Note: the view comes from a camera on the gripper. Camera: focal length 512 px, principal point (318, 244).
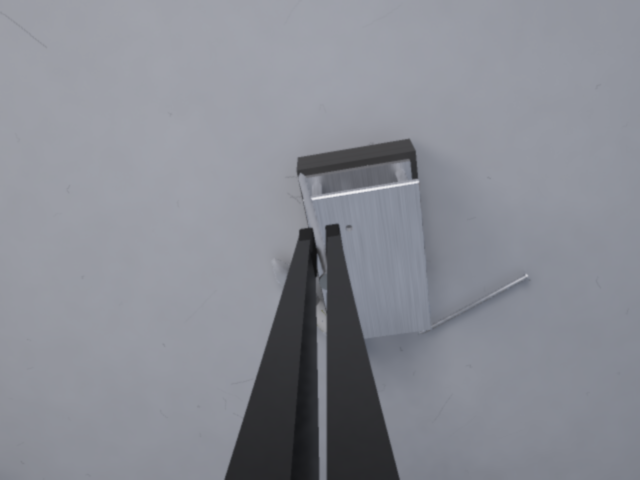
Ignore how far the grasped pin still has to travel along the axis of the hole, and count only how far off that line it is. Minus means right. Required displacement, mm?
-21 mm
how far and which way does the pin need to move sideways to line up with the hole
21 mm right
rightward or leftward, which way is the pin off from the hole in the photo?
leftward
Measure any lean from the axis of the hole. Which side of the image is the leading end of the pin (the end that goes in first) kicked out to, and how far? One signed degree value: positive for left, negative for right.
8°
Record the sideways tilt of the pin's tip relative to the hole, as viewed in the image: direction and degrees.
Left, 8°
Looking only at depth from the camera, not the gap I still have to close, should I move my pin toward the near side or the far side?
Toward the far side.
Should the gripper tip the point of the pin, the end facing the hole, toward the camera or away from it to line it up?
Away from it
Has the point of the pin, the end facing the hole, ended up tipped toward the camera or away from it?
Toward the camera
